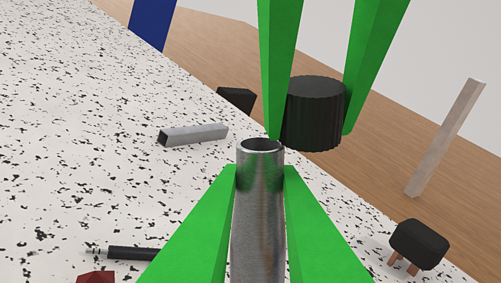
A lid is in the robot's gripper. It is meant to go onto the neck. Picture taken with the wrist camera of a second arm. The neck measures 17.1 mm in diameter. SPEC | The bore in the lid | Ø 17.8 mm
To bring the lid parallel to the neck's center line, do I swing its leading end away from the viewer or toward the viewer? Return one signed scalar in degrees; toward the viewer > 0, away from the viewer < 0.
7
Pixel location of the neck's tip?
(260,144)
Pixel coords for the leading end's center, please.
(309,137)
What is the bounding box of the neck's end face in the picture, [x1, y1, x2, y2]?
[236, 136, 284, 152]
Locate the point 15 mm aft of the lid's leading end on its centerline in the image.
(311,97)
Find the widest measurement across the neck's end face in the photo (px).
49 px
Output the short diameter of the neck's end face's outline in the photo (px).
17 px
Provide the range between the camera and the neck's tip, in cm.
15.1 cm
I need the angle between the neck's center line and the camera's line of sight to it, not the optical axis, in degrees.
70°
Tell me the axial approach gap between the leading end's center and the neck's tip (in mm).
2.2 mm
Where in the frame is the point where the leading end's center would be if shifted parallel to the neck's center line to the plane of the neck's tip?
(308,143)
